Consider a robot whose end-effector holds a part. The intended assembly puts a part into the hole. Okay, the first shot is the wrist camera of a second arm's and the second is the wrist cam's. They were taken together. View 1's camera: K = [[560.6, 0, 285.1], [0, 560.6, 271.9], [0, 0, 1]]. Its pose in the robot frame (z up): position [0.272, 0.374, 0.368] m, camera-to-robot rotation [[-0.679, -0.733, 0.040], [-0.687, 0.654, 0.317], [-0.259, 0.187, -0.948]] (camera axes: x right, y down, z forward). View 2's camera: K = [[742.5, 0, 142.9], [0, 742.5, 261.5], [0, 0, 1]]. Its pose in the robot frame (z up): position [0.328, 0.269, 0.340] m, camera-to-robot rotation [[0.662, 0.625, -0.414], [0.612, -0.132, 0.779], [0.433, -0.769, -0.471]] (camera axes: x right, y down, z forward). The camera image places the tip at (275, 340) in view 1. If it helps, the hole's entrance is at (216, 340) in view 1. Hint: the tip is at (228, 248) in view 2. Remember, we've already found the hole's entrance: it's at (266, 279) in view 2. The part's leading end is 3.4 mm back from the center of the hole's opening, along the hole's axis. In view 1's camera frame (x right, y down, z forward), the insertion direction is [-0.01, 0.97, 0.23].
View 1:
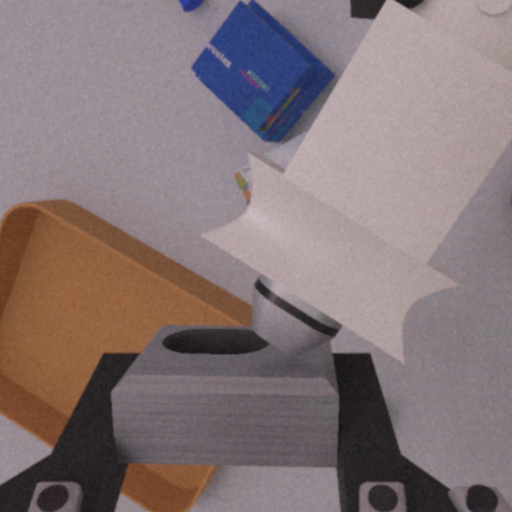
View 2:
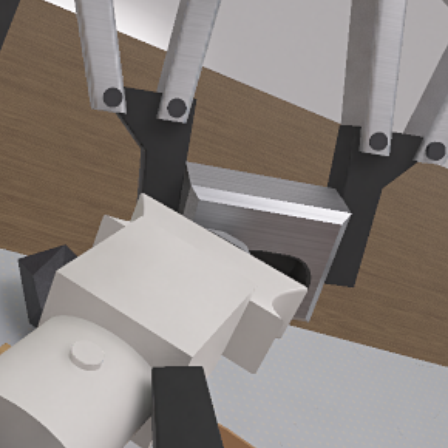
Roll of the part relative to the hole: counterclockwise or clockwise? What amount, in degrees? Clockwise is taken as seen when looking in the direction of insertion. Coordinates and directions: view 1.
Clockwise, 8 degrees

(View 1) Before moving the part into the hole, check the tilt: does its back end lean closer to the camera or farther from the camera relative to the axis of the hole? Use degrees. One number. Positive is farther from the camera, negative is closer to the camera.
-4

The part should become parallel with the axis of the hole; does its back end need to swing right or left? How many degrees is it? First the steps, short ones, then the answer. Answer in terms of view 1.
Tip at (275, 340)
50 mm back along its center line: (425, 104)
If it were straight, that would be at (276, 60)
The difference has a component of 146.7 px right
At about 5.82 px/mm, that's 146.7 / 5.82 = 25.2 mm
Its back end leans asin(25.2 / 50) = 30° that way, so its tip points left
Answer: Left, 30 degrees

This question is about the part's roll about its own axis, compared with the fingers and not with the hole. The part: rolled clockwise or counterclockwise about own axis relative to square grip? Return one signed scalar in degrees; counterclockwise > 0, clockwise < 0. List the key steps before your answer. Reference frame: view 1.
Across its tip, its midline runs from (252, 325) to (298, 354)
Square in the fingers, that would run from (252, 329) to (298, 350)
So it's rolled about 21° clockwise
Answer: -21

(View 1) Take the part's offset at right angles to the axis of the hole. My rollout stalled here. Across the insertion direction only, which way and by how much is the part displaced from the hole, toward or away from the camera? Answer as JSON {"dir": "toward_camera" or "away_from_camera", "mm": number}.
{"dir": "toward_camera", "mm": 9.6}

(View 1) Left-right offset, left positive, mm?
-11.6 mm

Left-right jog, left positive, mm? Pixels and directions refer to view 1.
11.6 mm

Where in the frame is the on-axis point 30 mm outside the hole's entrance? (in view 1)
(213, 194)

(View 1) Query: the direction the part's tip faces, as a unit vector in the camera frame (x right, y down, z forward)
[-0.51, 0.83, 0.22]

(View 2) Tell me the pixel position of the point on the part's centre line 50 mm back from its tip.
(125, 341)

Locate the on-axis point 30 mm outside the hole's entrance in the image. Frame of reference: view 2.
(292, 354)

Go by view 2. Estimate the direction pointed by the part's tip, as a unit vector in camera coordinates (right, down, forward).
[0.46, -0.35, 0.82]

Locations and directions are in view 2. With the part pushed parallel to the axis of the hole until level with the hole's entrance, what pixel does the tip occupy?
(226, 241)

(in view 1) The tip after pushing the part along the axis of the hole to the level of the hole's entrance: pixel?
(275, 357)

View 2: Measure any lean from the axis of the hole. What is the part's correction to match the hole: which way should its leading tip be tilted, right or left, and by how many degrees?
Left, 26 degrees

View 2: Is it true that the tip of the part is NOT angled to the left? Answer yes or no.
yes
